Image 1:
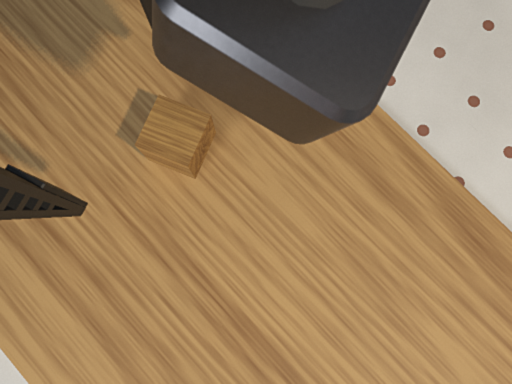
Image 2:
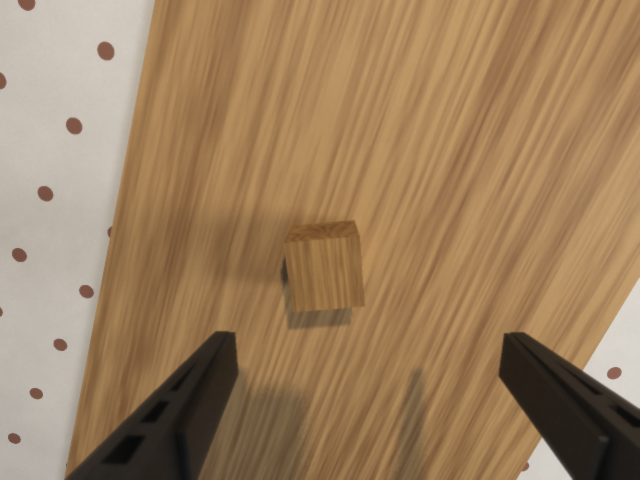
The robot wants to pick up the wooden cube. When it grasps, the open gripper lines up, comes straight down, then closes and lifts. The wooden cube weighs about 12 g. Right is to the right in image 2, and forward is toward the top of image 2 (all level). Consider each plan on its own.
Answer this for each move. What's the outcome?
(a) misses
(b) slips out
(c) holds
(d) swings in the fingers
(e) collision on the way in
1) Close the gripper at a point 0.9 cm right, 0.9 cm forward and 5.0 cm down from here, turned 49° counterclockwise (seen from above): b
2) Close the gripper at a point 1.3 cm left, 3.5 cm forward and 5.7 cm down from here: a
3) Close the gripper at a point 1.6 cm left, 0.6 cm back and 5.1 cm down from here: c
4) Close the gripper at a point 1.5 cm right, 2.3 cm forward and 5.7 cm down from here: e
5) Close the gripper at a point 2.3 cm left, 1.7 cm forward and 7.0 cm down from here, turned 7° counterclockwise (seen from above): e
